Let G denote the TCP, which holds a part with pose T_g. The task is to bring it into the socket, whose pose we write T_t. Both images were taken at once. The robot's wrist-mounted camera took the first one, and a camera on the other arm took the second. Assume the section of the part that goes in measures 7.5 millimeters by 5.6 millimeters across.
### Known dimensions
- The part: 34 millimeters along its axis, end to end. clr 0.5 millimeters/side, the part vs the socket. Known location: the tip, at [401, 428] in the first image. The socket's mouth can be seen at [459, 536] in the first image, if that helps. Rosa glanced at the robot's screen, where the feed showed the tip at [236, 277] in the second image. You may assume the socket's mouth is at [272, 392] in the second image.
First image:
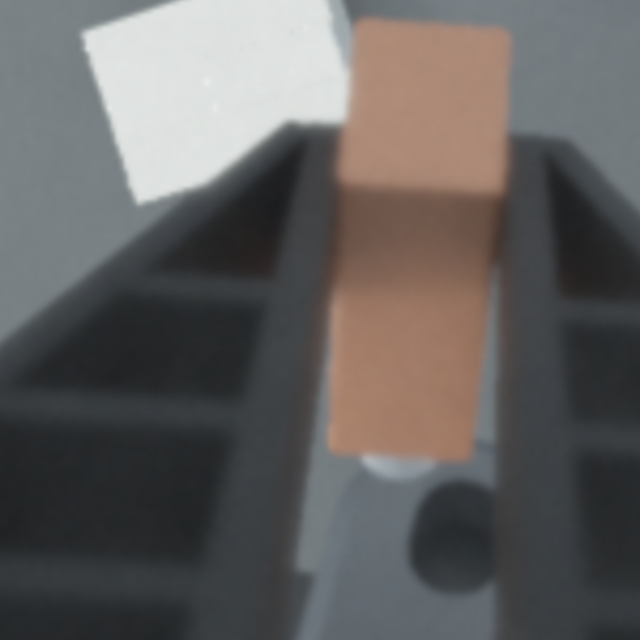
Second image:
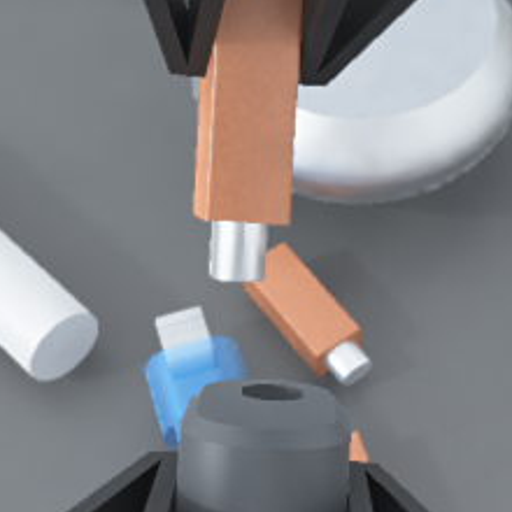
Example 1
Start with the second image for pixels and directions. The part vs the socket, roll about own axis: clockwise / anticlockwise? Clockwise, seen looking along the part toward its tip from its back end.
Anticlockwise
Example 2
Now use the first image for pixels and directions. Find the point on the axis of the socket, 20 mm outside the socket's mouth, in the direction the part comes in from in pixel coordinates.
[478, 378]
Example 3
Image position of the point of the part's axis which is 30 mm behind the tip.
[423, 143]
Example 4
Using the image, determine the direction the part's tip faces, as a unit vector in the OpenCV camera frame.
[-0.09, 0.72, 0.69]
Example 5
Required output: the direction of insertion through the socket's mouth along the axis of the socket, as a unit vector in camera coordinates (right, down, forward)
[-0.09, 0.72, 0.69]
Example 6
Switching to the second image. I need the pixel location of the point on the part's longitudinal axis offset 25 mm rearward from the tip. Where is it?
[250, 36]
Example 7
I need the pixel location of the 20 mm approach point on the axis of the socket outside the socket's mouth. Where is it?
[284, 204]
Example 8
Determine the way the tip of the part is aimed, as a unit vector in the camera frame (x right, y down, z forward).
[-0.07, 0.99, 0.11]
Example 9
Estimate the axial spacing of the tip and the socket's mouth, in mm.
12.0 mm
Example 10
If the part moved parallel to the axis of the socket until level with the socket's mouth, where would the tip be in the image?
[230, 389]
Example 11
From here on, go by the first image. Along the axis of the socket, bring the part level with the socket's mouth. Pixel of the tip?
[394, 520]
